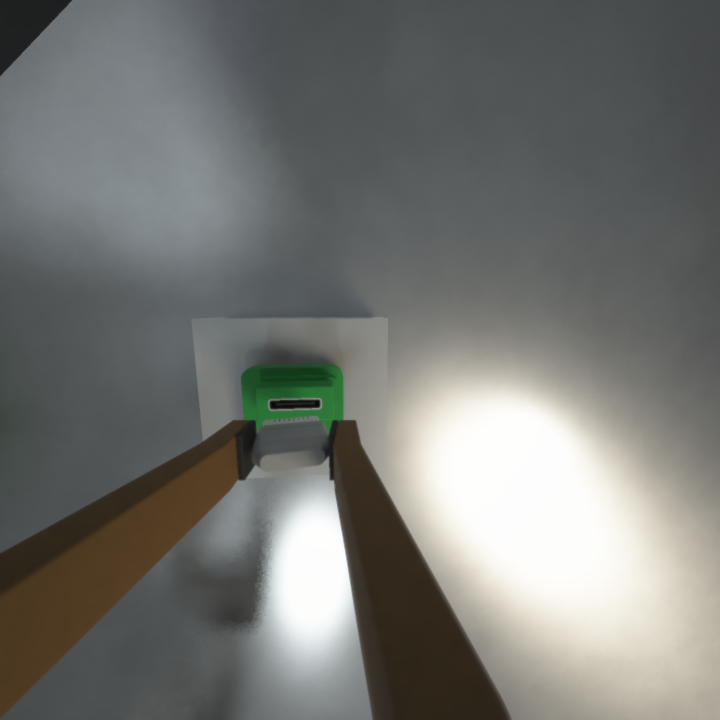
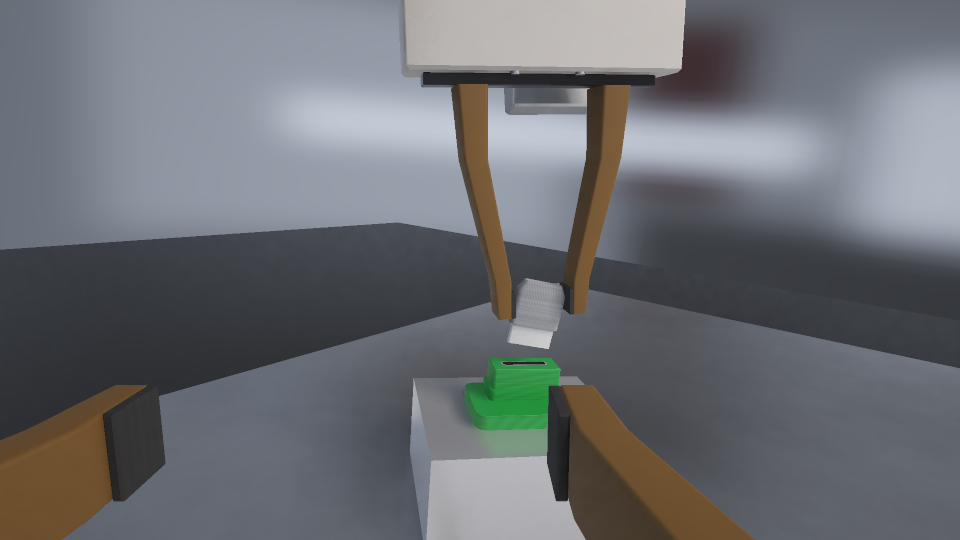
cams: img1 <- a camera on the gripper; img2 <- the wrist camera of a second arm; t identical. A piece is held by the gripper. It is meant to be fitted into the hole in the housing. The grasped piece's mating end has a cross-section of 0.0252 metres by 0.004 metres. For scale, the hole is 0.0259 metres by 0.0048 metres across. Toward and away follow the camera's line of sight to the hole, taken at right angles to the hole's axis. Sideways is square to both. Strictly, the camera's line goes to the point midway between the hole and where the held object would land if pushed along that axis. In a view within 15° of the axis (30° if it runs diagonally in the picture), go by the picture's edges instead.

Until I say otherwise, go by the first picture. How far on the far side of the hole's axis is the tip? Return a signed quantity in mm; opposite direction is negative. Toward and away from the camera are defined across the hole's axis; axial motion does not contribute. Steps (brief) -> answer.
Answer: The first picture: tip at (291, 421), hole at (295, 404)
The second picture: tip at (527, 345), hole at (524, 363)
Let g be the gap along the axis, d the offset away from the first picture's camera, and s the offset to the right in the first picture
s ≈ 1.6 mm
In the first picture it looks 8.2 mm out along the axis: 0.33 g + 0.94 d - 0.01 s = 8.2
In the second picture it looks 10.6 mm out along the axis: 0.94 g - 0.35 d - 0.03 s = 10.6
Solving: g = 12.9 mm, d = 4.2 mm
Answer: 4.2
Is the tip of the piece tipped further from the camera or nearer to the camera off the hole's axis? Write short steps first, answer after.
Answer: Tip at (291, 421)
30 mm back along its center line: (292, 450)
If it were straight, that would be at (280, 451)
The difference has a component of 4.8 px nearer to the camera
At about 2.51 px/mm, that's 4.8 / 2.51 = 1.9 mm
Its tail end leans asin(1.9 / 30) = 4° that way, so its tip points further from the camera
Answer: further
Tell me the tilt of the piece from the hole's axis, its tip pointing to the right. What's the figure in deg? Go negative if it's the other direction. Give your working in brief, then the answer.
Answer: Tip at (291, 421)
30 mm back along its center line: (292, 450)
If it were straight, that would be at (280, 451)
The difference has a component of 11.4 px to the right
At about 2.68 px/mm, that's 11.4 / 2.68 = 4.3 mm
Its tail end leans asin(4.3 / 30) = 8° that way, so its tip points to the left
Answer: -8
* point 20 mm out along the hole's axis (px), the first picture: (289, 418)
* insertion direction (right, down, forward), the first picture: [-0.09, -0.16, 0.98]
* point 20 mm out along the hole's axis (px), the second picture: (527, 330)
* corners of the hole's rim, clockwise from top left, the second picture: (501, 361), (543, 361), (546, 364), (503, 364)
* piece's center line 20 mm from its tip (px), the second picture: (536, 312)
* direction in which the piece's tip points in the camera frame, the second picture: [-0.22, 0.96, 0.16]
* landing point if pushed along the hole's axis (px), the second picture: (525, 366)
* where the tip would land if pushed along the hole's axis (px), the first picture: (295, 412)
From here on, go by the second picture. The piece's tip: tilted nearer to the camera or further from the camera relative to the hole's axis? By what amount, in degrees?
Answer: nearer, 3 deg
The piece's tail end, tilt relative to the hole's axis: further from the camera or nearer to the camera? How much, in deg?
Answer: further, 3 deg
